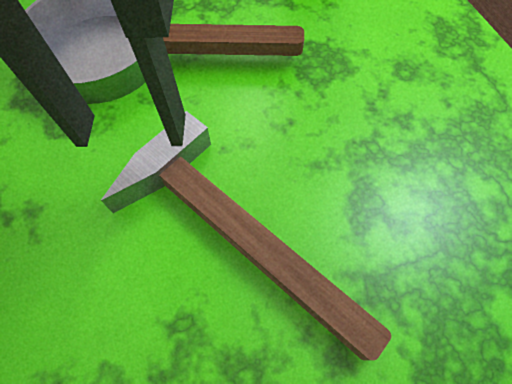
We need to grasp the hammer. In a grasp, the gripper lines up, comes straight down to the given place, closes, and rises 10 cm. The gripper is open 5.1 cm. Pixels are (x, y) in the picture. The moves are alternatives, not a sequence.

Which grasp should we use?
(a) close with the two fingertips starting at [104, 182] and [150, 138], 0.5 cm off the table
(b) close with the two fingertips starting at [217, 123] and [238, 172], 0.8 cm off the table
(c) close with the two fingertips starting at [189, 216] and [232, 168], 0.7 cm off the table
(c)
